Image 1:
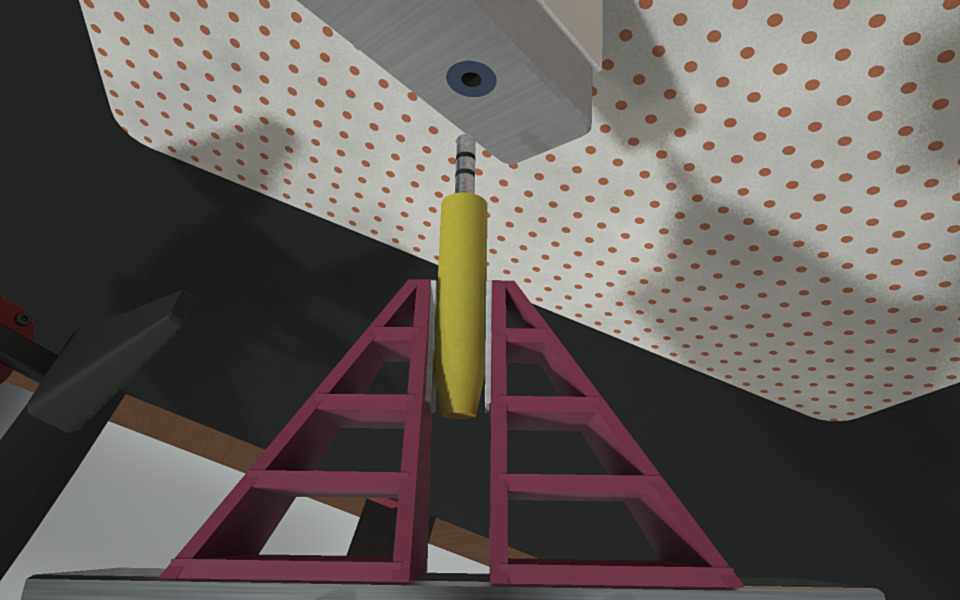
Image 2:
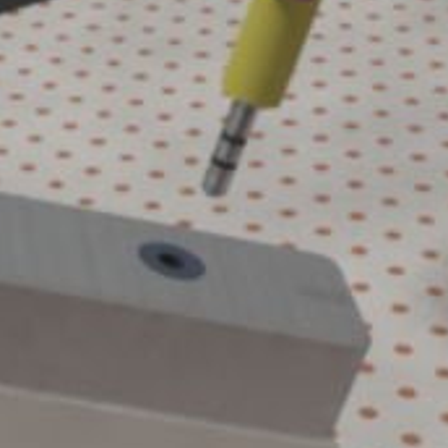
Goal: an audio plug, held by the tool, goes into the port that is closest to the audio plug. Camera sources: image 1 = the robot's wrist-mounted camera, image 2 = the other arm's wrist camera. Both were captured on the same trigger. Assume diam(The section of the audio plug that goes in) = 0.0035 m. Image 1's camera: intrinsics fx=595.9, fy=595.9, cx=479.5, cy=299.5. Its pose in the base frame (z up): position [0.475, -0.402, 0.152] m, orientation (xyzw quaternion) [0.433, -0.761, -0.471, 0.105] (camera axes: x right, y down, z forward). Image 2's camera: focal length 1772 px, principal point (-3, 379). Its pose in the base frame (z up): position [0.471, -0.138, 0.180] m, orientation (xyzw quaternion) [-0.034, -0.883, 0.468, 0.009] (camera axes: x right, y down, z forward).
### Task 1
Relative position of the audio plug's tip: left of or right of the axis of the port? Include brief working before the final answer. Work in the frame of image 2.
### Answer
Tip at (212, 193), port at (171, 261)
Gap along the axis ≈ 11.4 mm
Pushed straight in, it lands at (185, 268)
Its miss has a component of 15.8 px right
Scale that way ≈ 7.58 px/mm
Offset = 15.8 / 7.58 = 2.1 mm
Answer: right

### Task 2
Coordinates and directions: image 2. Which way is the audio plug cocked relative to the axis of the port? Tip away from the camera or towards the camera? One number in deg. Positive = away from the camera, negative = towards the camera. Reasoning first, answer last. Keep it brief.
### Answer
Tip at (212, 193)
20 mm back along its center line: (267, 49)
If it were straight, that would be at (262, 51)
The difference has a component of 3.6 px away from the camera
At about 2.8 px/mm, that's 3.6 / 2.8 = 1.3 mm
Its tail end leans asin(1.3 / 20) = 4° that way, so its tip points towards the camera
Answer: -4

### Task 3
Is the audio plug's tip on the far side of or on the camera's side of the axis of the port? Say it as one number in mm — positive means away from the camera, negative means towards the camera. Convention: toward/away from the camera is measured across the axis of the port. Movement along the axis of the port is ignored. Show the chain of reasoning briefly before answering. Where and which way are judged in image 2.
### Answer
Image 2: tip at (212, 193), port at (171, 261)
Image 1: tip at (466, 137), port at (471, 79)
Let g be the gap along the axis, d the offset away from image 2's camera, and s the offset to the right in image 2
s ≈ 2.1 mm
In image 2 it looks 9.8 mm out along the axis: 0.89 g + 0.45 d = 9.8
In image 1 it looks 0.3 mm across the axis (right is positive): 0.89 d + 0.46 s = 0.3
Solving: g = 11.4 mm, d = -0.7 mm
Answer: -0.7

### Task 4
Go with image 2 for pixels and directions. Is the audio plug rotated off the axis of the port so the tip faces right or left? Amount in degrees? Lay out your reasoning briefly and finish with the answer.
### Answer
Tip at (212, 193)
20 mm back along its center line: (267, 49)
If it were straight, that would be at (262, 51)
The difference has a component of 4.1 px right
At about 8.16 px/mm, that's 4.1 / 8.16 = 0.5 mm
Its tail end leans asin(0.5 / 20) = 1° that way, so its tip points left
Answer: 1 deg left
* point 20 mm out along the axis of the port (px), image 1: (461, 170)
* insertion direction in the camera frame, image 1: [0.08, -0.93, 0.37]
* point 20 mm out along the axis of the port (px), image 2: (218, 126)
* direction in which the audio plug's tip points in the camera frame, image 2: [-0.28, 0.83, 0.48]
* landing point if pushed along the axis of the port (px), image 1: (471, 88)
